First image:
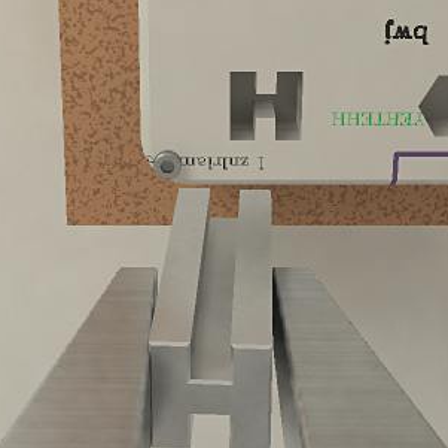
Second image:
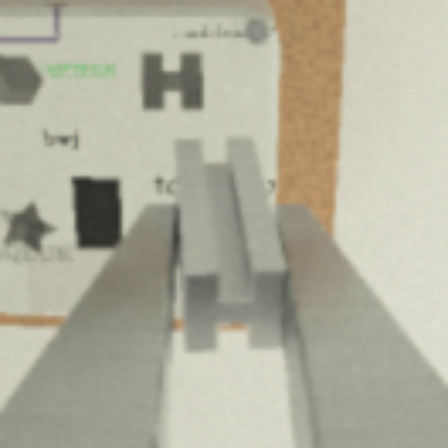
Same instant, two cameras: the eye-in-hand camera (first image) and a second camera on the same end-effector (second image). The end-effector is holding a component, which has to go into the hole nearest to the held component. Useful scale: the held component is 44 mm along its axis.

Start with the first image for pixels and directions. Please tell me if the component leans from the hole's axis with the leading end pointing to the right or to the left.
Right

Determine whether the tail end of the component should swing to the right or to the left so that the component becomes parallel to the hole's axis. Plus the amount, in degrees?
4 deg right

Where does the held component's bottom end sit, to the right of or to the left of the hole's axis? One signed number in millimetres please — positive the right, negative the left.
-9.7

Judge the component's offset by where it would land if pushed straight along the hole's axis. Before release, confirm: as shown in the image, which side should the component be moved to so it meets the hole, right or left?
Right

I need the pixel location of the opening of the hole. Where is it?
(266, 106)

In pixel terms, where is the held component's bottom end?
(224, 230)

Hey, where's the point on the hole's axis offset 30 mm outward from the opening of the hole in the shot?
(277, 163)

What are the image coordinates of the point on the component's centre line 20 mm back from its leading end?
(219, 294)

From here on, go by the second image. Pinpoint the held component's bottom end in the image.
(213, 172)

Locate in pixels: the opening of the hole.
(172, 81)

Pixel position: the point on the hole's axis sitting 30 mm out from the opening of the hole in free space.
(166, 131)

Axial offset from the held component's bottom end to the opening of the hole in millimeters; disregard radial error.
52.6 mm

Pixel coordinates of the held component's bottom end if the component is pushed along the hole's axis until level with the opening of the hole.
(212, 74)

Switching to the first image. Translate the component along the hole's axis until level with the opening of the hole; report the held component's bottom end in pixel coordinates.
(217, 114)
